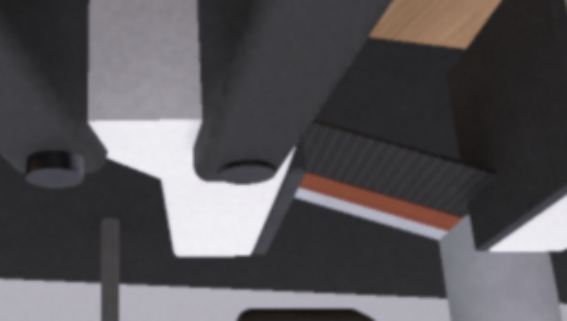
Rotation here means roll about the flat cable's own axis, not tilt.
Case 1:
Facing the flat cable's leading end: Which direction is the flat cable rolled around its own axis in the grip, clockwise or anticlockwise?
Anticlockwise

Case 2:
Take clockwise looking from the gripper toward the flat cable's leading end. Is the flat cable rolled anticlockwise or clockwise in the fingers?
Clockwise

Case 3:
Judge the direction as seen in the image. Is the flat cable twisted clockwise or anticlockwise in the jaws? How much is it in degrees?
Clockwise, 19°

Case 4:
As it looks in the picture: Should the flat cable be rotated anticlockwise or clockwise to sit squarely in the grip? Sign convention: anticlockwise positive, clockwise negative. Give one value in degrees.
19
